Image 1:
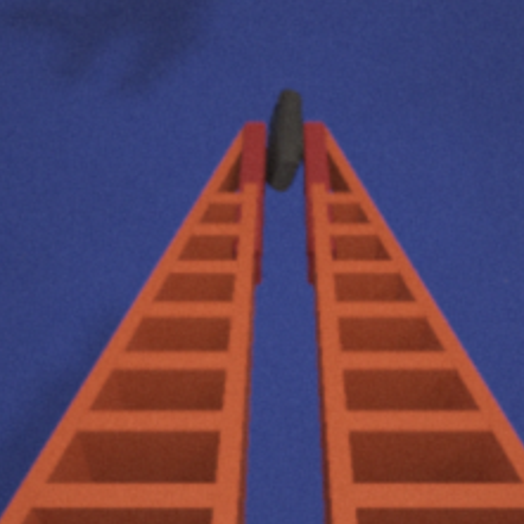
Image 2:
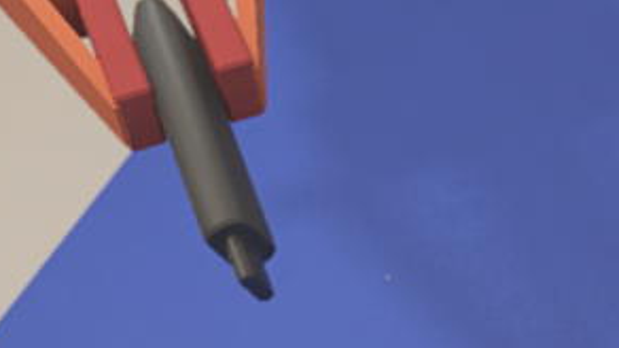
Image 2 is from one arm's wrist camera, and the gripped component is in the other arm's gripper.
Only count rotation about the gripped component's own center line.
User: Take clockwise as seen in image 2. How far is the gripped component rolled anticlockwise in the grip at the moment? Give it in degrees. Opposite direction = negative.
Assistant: +19
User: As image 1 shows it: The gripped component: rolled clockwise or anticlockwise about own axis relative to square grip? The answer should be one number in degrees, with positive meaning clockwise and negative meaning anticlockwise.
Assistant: +19
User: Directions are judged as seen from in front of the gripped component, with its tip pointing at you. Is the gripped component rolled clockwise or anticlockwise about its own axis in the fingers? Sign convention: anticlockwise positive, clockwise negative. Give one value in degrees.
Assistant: +19
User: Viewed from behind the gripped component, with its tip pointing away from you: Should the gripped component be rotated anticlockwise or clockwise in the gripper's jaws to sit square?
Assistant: Anticlockwise
